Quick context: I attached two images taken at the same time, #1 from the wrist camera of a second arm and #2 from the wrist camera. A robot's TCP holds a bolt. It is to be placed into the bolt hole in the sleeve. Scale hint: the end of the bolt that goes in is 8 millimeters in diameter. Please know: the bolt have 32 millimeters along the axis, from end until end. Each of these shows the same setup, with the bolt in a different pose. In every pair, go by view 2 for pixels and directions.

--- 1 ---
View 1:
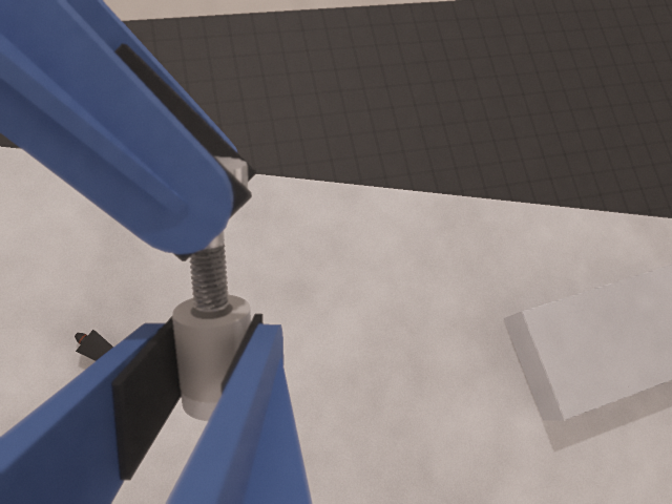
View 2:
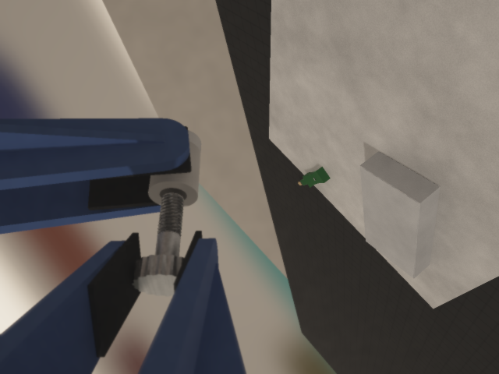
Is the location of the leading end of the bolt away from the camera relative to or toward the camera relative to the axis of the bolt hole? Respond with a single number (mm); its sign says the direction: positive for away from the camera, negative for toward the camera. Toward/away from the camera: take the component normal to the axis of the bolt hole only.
0.0

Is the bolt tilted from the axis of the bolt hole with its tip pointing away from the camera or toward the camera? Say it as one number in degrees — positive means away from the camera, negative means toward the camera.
0
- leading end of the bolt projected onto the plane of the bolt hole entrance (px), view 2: (173, 195)
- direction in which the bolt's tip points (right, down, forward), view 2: [-0.01, -0.83, 0.55]

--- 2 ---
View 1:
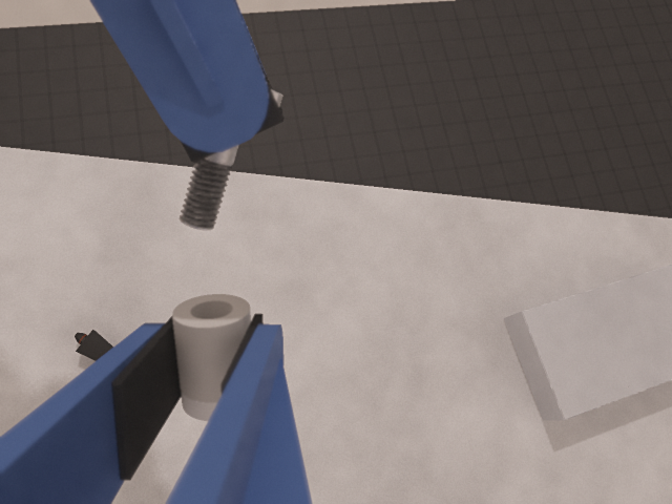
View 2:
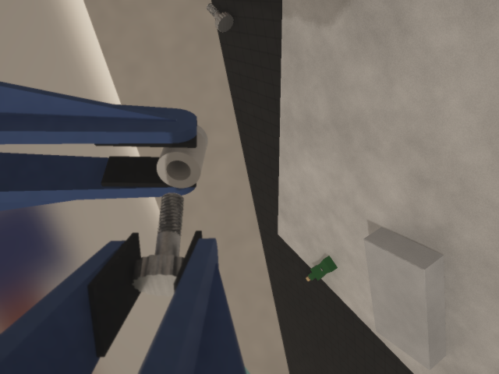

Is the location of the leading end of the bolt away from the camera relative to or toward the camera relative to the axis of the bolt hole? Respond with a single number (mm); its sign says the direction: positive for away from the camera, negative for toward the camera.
-2.6

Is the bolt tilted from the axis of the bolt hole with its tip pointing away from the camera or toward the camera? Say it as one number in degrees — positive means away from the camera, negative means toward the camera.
-17
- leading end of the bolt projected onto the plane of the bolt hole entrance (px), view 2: (182, 166)
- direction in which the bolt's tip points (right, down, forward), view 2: [-0.01, -0.83, 0.55]

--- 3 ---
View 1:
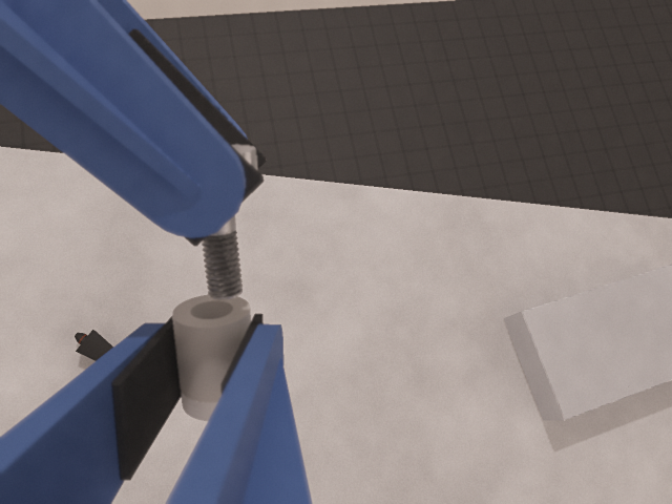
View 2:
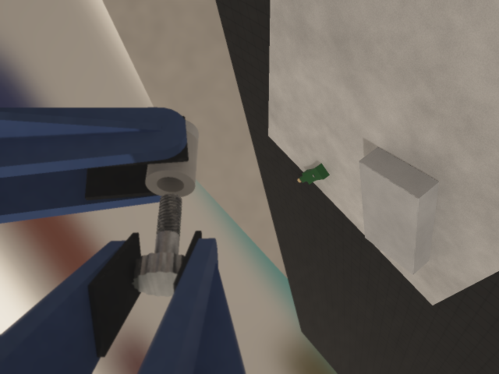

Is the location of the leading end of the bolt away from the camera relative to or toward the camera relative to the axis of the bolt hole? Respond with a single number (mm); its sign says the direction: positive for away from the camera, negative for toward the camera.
3.3

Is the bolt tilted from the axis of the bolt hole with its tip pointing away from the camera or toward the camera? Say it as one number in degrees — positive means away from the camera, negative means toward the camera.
3
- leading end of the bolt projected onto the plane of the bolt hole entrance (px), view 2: (172, 190)
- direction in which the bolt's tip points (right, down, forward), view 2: [-0.04, -0.81, 0.59]

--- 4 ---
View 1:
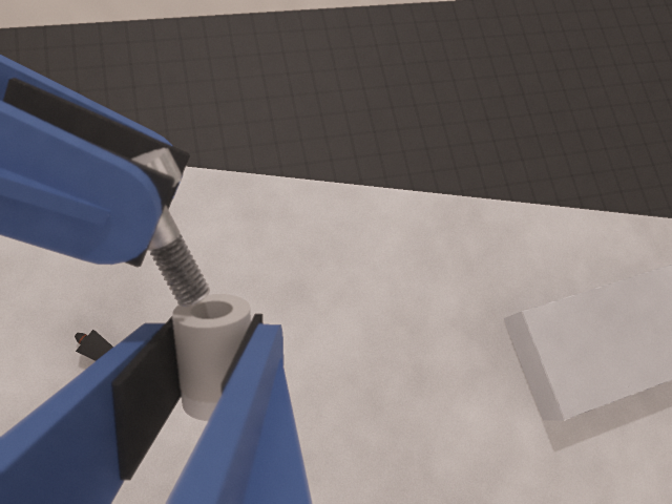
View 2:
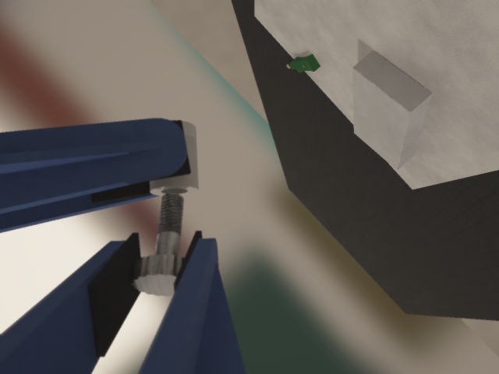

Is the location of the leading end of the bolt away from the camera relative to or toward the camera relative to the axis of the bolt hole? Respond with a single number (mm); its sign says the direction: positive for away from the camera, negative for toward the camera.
-3.5

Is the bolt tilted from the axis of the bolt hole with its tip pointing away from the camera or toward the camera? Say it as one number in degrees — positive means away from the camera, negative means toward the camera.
20
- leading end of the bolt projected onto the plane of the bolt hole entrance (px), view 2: (172, 189)
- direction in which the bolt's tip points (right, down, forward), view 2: [-0.01, -0.83, 0.55]
